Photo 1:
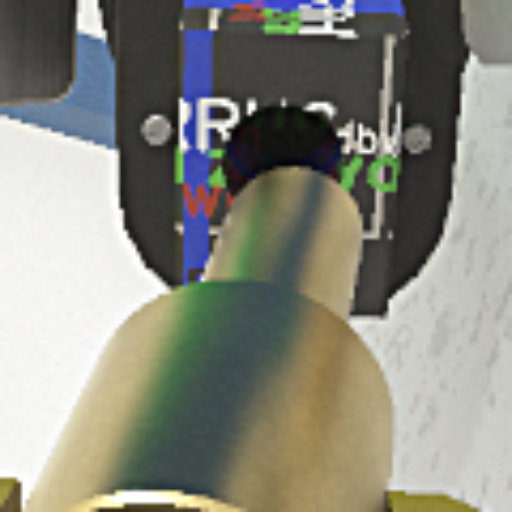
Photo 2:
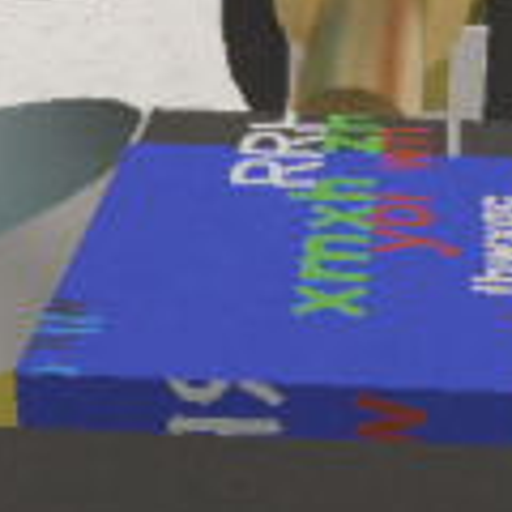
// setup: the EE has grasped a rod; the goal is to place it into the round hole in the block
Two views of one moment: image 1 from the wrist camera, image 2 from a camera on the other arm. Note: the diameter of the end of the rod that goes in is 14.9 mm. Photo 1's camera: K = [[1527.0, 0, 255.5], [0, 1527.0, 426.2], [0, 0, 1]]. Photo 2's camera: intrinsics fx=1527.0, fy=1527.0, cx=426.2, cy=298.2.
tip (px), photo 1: (294, 233)
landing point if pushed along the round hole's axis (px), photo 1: (294, 155)
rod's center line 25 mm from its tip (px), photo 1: (267, 328)

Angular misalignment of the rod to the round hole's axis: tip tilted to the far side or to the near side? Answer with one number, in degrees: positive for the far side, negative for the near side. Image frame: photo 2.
+6

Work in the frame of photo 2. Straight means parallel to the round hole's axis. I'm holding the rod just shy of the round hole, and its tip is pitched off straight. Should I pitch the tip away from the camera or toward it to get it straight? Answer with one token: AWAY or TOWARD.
TOWARD
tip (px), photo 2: (349, 151)
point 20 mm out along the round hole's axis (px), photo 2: (356, 167)
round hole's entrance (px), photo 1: (283, 164)
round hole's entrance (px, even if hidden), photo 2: (345, 251)
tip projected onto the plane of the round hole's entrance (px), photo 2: (332, 263)
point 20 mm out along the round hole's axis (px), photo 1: (282, 219)
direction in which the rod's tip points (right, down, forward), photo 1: [0.12, -0.47, 0.88]

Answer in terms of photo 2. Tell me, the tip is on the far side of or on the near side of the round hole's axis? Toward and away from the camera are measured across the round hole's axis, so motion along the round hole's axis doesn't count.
far side

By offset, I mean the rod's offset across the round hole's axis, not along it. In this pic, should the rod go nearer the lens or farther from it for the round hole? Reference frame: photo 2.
Nearer
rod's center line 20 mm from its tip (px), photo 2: (360, 72)
